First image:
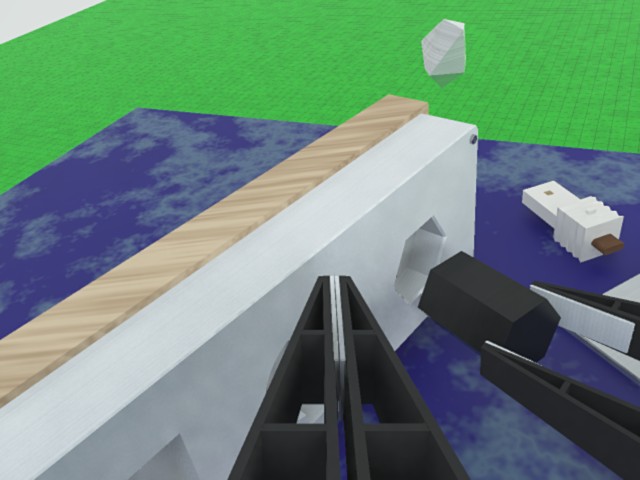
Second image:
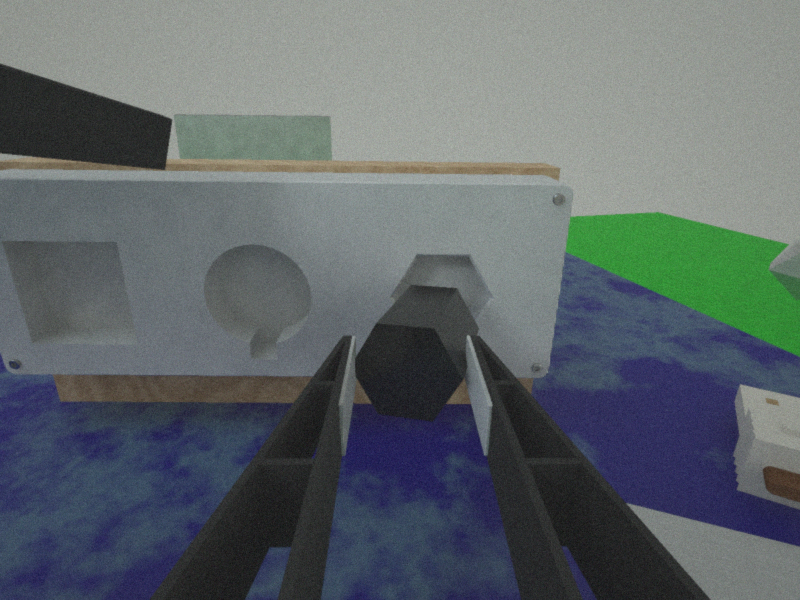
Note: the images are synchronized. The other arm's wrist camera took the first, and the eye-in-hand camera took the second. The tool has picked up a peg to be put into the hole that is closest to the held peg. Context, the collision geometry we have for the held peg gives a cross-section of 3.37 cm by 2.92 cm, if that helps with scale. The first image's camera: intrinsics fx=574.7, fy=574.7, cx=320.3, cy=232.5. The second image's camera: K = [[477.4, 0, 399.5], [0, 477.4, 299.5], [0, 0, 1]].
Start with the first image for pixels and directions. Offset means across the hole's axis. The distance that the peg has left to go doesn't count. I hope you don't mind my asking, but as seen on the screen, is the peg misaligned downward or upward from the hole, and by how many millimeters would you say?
Downward, 6 mm

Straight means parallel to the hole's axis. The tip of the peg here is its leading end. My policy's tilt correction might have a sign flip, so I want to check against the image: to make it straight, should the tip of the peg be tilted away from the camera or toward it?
The tip should be tilted toward the camera.

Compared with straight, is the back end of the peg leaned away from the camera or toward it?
Toward the camera

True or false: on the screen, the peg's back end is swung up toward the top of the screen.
False

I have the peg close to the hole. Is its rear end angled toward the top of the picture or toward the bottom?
Bottom
